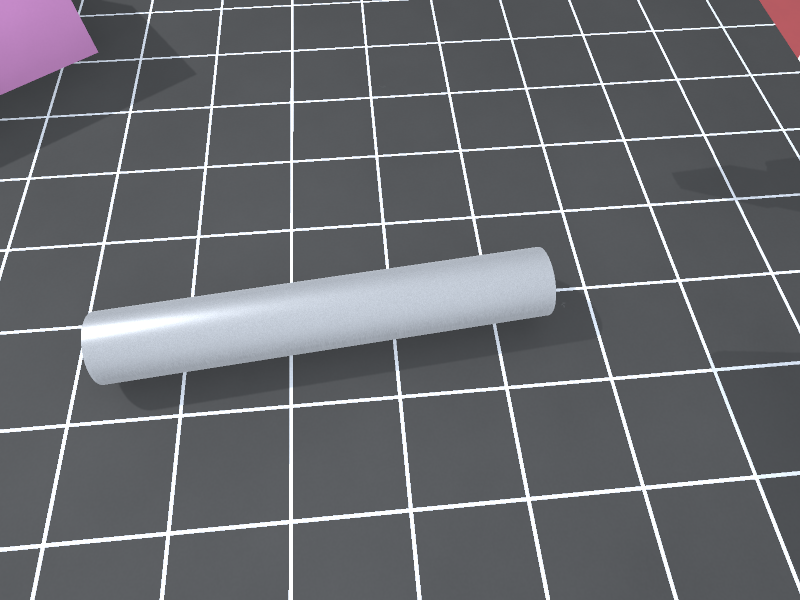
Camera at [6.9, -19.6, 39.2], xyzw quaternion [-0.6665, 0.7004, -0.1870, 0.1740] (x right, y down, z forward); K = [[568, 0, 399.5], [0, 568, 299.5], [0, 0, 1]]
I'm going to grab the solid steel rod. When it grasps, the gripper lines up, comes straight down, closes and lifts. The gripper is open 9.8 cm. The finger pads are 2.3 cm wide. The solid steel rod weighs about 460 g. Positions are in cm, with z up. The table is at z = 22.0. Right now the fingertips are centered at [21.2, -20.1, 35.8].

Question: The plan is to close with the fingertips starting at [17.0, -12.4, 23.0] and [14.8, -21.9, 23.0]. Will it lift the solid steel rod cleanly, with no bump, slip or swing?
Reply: No
